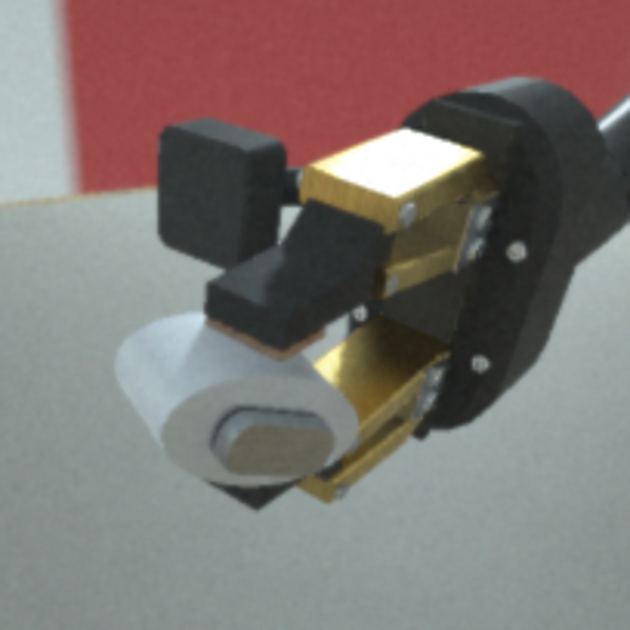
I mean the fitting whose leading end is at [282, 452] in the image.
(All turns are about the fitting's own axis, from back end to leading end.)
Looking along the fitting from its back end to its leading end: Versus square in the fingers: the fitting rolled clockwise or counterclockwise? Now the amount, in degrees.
16° counterclockwise
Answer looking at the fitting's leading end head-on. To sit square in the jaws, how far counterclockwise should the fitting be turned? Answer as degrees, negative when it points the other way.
+16
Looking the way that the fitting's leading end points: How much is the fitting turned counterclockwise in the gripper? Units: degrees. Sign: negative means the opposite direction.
+16
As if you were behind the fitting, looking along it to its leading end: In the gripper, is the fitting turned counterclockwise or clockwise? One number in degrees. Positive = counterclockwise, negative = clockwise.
+16
